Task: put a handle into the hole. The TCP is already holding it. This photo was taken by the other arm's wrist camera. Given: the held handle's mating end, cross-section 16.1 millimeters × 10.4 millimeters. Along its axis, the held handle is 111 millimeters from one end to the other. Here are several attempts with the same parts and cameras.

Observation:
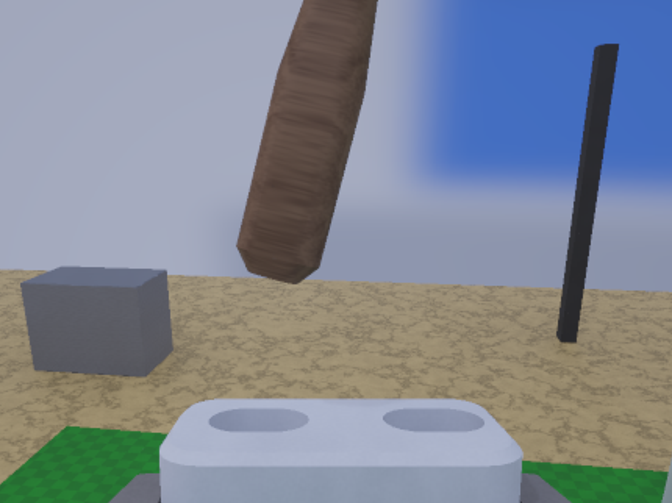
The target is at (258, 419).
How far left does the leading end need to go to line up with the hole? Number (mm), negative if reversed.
3

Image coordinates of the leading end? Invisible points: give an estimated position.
(272, 277)

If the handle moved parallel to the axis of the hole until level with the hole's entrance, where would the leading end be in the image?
(274, 419)

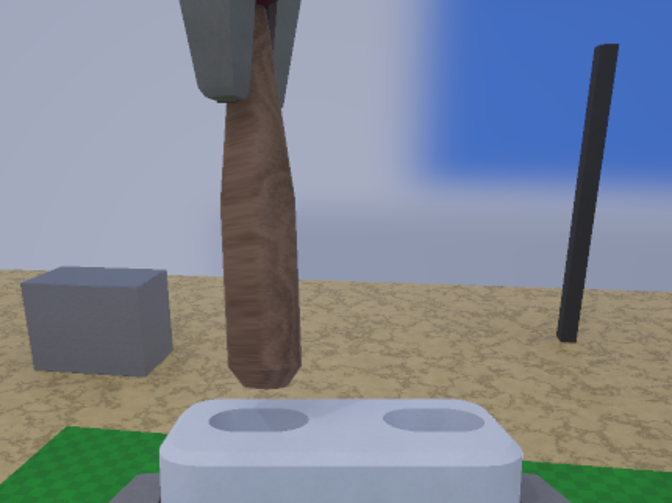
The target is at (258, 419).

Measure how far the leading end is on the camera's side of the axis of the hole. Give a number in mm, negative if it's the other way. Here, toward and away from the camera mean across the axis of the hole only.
-2

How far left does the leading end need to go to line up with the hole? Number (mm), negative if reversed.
1

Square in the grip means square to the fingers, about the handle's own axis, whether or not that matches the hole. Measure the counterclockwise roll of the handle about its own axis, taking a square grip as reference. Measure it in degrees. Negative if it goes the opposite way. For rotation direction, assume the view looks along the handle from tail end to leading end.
-19.9

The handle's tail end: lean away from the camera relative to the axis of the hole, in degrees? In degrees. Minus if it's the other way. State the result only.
6.7

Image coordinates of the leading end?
(265, 385)

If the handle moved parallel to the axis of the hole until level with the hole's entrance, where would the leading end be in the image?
(265, 416)

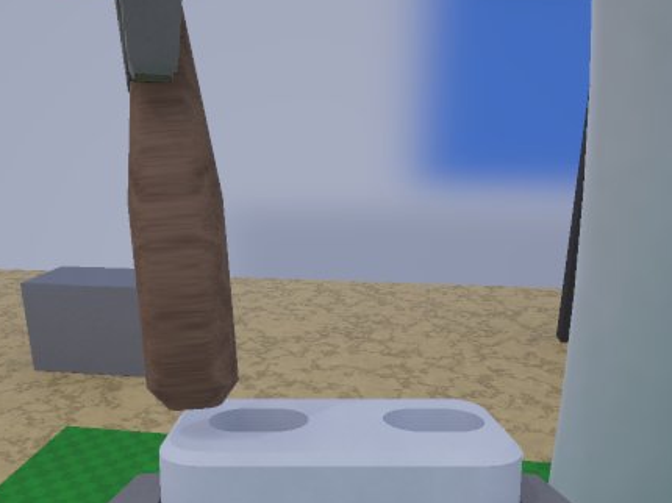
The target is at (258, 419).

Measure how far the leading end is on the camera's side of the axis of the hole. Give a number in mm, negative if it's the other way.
9

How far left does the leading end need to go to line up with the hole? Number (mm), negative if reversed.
-12

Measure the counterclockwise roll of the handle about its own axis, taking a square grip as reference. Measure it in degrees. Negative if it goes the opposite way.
-18.6

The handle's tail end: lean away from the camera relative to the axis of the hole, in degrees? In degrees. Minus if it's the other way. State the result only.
4.9

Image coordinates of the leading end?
(195, 405)

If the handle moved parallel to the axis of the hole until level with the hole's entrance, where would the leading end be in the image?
(196, 438)

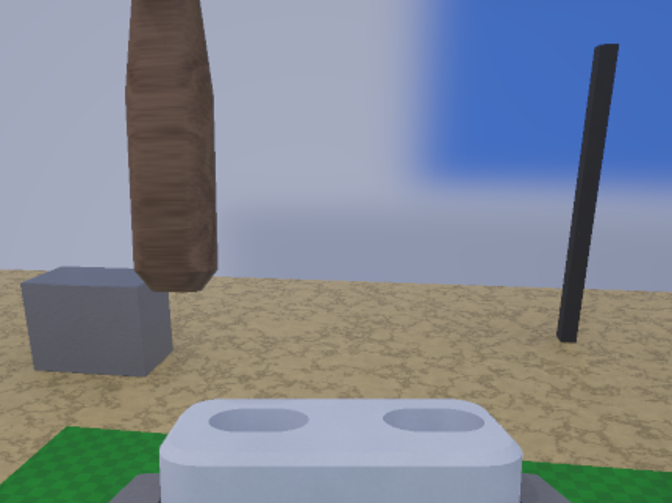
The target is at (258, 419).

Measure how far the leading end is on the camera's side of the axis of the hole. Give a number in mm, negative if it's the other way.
-5

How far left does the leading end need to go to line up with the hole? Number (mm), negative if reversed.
-15

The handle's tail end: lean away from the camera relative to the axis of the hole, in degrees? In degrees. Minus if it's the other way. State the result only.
0.0

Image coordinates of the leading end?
(176, 290)

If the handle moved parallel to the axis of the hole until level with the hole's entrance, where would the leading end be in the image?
(181, 415)
